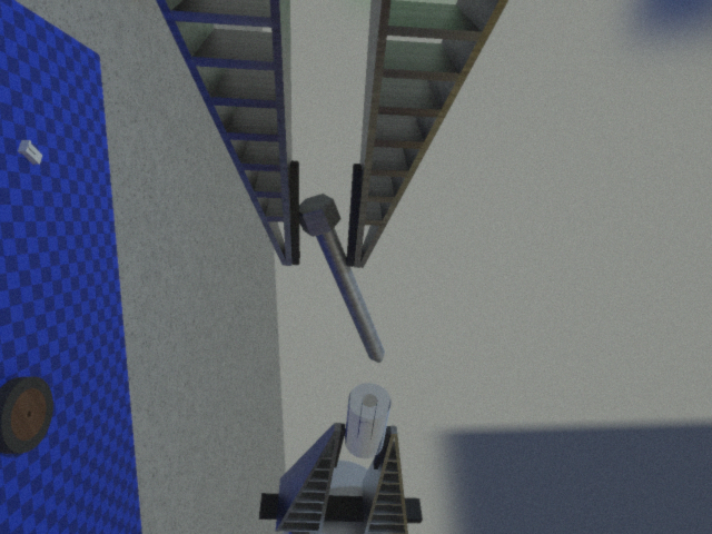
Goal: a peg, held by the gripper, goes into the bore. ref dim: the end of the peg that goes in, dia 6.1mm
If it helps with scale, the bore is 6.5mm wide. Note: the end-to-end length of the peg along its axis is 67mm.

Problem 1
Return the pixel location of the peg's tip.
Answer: (379, 360)
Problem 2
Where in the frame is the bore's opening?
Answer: (369, 400)
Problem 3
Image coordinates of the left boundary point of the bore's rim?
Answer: (362, 399)
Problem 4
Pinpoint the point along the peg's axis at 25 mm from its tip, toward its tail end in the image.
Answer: (358, 311)
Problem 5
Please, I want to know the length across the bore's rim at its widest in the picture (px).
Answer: 16
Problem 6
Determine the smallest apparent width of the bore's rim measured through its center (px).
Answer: 13
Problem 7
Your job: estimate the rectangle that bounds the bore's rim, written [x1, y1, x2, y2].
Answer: [362, 394, 377, 407]
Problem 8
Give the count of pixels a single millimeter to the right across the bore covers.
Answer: 2.4
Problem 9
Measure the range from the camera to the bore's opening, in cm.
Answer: 20.2 cm
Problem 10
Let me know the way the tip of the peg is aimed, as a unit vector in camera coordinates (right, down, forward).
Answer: [0.30, 0.77, 0.57]
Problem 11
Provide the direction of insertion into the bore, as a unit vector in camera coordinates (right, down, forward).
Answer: [-0.07, 0.77, 0.63]
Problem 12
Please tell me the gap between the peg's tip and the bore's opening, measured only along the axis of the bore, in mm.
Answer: 33
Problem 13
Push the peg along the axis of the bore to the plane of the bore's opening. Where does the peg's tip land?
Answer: (371, 412)
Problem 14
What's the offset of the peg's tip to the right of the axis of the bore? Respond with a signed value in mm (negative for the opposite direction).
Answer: 1
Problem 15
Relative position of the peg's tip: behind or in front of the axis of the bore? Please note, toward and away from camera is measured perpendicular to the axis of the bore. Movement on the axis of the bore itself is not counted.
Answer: In front
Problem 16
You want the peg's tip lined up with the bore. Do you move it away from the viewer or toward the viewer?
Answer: Away
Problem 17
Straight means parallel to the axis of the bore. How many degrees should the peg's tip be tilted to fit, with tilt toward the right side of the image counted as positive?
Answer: -22°
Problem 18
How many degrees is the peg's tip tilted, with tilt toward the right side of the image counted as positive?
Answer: 22°
